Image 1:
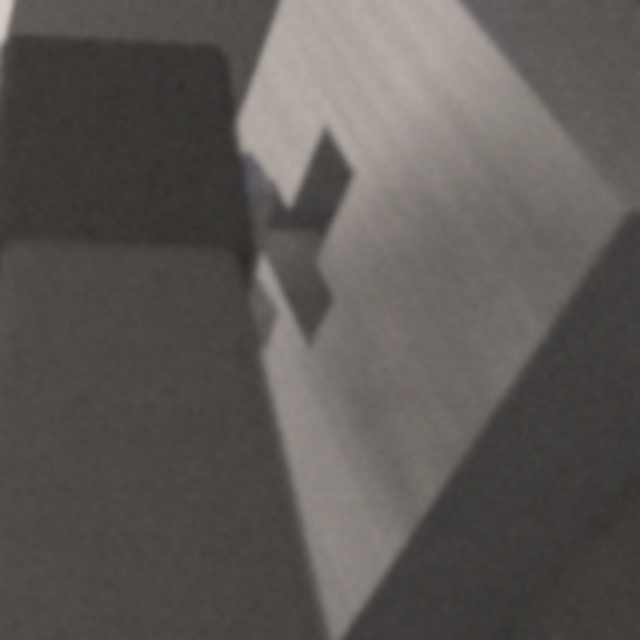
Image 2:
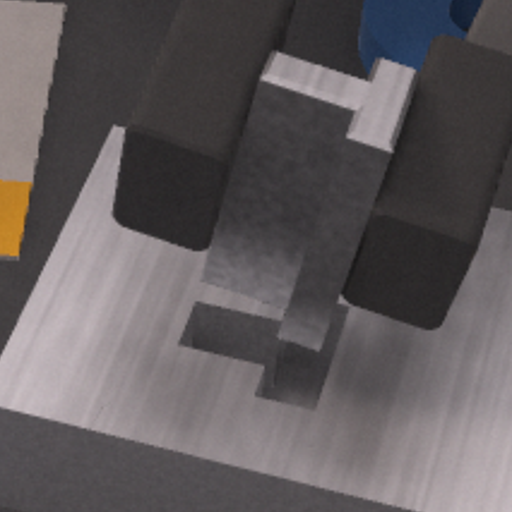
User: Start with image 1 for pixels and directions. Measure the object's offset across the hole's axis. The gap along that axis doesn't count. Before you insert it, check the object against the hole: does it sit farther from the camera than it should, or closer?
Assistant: Closer

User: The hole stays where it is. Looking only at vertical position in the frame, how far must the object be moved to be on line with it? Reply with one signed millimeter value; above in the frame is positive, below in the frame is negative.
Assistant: +1 mm

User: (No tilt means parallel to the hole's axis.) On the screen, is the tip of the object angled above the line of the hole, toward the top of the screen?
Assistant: Yes
